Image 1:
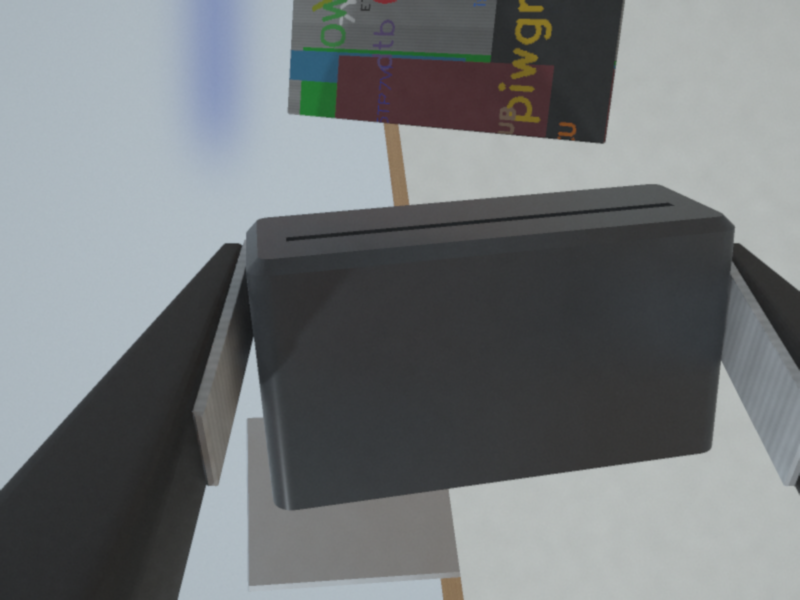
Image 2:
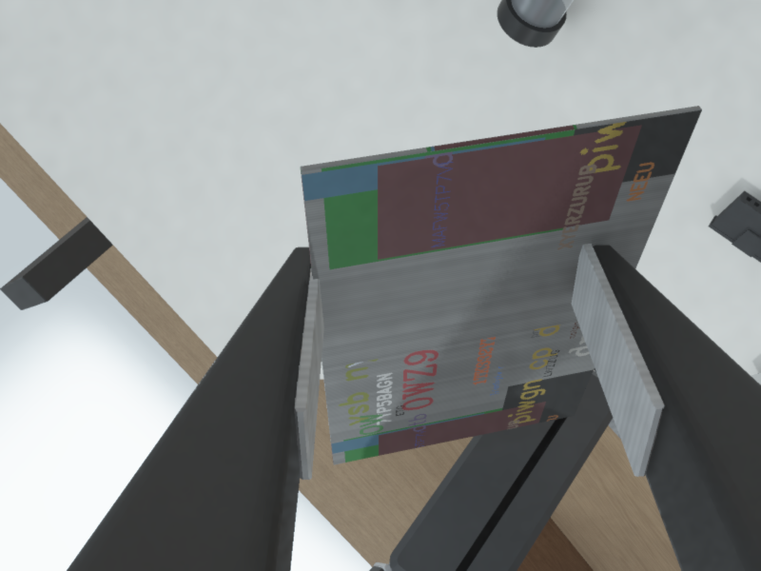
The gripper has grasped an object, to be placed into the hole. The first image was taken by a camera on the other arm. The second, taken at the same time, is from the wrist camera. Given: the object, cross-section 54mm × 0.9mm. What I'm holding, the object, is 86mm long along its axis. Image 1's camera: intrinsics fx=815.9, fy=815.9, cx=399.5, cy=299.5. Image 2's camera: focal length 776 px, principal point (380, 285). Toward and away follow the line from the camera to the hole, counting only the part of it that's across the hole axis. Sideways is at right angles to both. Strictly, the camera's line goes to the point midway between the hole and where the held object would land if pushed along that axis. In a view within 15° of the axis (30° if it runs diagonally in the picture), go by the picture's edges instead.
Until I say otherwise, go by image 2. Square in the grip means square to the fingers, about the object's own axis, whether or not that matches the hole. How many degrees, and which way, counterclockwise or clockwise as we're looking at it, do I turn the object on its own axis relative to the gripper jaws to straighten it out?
12 degrees clockwise
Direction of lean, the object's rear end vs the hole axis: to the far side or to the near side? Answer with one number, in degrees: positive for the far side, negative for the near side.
9
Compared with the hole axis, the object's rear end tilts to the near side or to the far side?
far side
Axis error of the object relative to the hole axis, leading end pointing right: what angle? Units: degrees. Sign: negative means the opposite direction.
6
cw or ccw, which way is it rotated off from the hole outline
cw
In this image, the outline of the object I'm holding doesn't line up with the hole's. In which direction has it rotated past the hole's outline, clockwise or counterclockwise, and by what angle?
Clockwise, 41°.
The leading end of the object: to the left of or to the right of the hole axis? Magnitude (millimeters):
left, 17 mm
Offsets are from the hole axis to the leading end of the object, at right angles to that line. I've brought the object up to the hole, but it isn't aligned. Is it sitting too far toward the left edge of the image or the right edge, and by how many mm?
The left edge, 17 mm
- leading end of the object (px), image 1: (430, 127)
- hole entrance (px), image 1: (485, 221)
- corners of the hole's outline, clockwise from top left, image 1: (288, 237), (665, 202), (672, 206), (289, 241)
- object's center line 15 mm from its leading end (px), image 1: (439, 23)
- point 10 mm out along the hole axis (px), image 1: (485, 148)
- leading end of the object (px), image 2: (455, 438)
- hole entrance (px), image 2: (521, 479)
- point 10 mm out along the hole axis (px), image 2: (529, 468)
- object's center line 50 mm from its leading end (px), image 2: (479, 301)
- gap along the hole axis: 11 mm
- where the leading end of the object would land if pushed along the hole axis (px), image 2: (451, 451)
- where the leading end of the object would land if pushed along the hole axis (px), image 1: (432, 196)
